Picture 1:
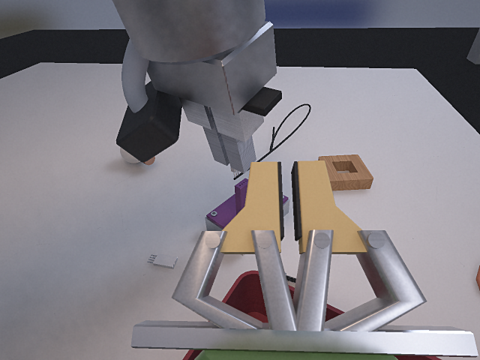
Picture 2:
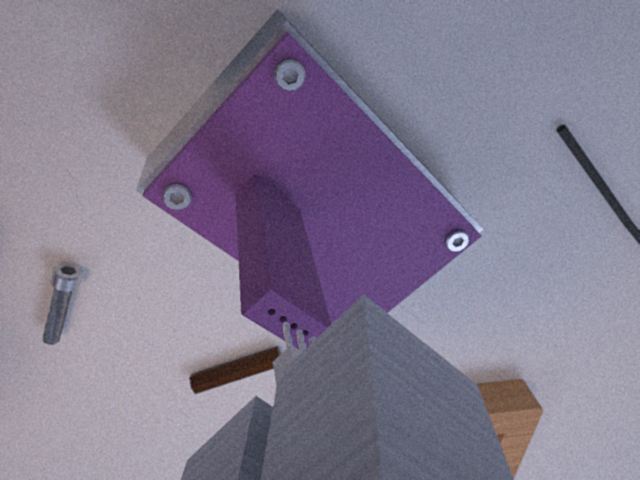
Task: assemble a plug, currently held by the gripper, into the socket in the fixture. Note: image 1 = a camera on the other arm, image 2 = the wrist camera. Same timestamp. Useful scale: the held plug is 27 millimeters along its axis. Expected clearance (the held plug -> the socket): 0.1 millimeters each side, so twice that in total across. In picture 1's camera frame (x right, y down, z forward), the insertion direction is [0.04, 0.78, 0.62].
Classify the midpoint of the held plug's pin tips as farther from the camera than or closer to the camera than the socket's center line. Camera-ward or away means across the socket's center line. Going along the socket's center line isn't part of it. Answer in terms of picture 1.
Farther

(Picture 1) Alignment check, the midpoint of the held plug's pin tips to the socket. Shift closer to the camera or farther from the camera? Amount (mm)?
1.6 mm closer

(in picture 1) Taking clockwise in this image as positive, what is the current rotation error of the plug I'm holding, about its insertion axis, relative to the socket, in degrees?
-4°

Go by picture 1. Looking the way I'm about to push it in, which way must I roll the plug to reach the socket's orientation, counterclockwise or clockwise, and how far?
Clockwise, 4°.

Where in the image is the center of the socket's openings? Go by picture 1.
(242, 183)

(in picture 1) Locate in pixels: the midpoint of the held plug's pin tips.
(237, 175)

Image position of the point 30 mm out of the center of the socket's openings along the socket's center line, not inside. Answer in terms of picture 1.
(241, 154)

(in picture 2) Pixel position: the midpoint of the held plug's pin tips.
(305, 335)

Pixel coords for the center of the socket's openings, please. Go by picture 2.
(288, 322)

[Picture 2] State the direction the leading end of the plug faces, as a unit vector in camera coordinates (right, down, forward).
[-0.18, -0.50, 0.85]

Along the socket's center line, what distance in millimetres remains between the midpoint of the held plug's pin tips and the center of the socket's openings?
8.0 mm

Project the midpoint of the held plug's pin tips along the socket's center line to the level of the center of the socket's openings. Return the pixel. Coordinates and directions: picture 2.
(298, 300)

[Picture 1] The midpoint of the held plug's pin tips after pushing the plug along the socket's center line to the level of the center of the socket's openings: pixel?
(237, 182)

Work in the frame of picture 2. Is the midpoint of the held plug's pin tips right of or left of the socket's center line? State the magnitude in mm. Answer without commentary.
2.3 mm right

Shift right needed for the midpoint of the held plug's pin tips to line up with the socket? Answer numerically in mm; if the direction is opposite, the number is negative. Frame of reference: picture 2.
-2.3
